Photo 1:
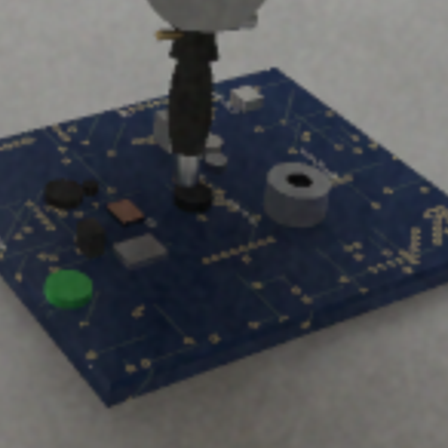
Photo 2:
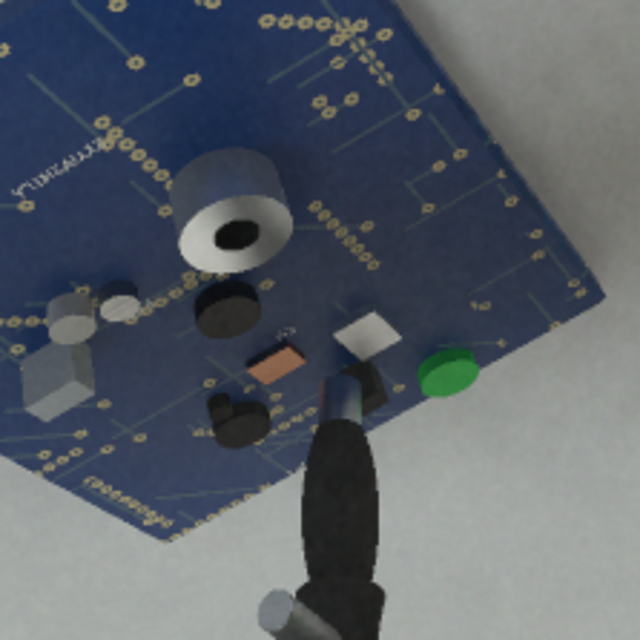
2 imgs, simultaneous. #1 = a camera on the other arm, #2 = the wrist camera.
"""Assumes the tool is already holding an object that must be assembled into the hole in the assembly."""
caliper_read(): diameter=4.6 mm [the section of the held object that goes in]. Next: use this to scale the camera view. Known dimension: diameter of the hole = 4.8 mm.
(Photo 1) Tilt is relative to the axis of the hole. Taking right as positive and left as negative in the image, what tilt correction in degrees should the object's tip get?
-4°

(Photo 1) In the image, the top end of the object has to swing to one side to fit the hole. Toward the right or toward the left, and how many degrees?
Toward the right, 4°

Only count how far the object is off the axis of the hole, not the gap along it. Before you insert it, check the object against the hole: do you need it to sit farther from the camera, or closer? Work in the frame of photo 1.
Farther

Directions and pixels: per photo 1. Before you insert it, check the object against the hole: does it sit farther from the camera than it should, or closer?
Closer

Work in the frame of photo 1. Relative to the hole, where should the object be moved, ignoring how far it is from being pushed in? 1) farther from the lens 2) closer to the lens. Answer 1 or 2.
1

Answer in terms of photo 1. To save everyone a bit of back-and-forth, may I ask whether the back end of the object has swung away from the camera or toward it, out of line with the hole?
Away

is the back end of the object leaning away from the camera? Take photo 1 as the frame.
yes

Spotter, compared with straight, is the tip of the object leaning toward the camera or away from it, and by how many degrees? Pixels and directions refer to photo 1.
Toward the camera, 15°

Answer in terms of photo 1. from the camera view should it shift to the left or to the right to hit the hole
to the right

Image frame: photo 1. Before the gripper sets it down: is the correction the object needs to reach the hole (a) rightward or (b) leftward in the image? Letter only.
a

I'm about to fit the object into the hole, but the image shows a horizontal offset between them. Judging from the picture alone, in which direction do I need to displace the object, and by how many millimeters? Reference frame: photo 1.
Right, 20 mm.
